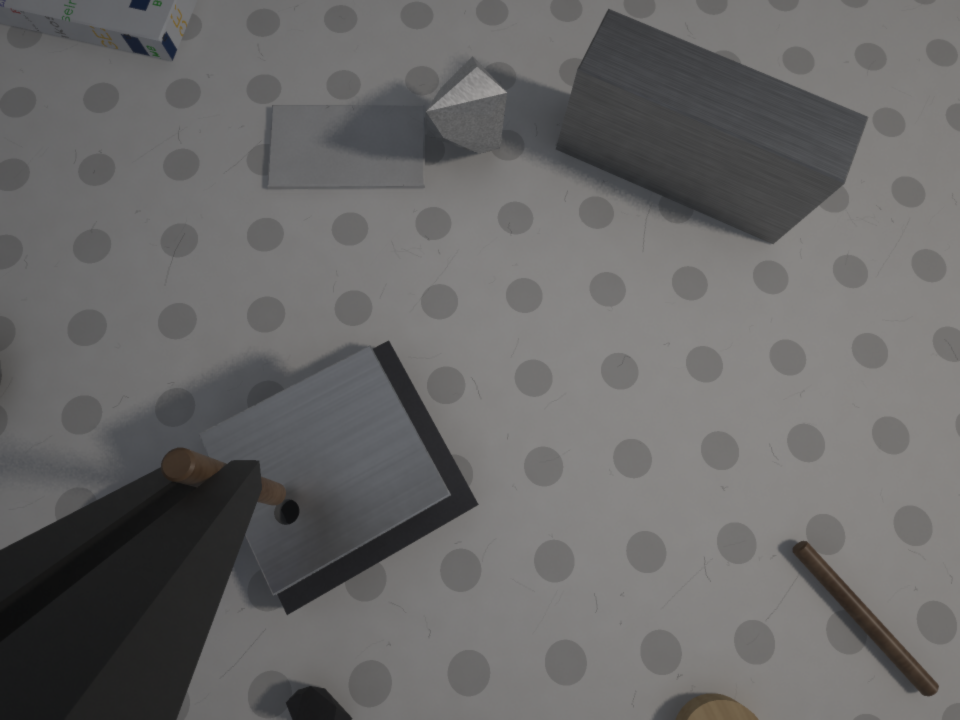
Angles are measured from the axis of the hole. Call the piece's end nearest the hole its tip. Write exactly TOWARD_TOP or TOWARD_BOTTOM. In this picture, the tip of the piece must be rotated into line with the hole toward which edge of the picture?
TOWARD_TOP

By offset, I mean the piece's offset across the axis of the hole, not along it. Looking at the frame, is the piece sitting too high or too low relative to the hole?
Too high

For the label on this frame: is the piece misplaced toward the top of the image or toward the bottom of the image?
Top

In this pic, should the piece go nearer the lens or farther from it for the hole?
Nearer

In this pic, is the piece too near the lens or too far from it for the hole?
Too far
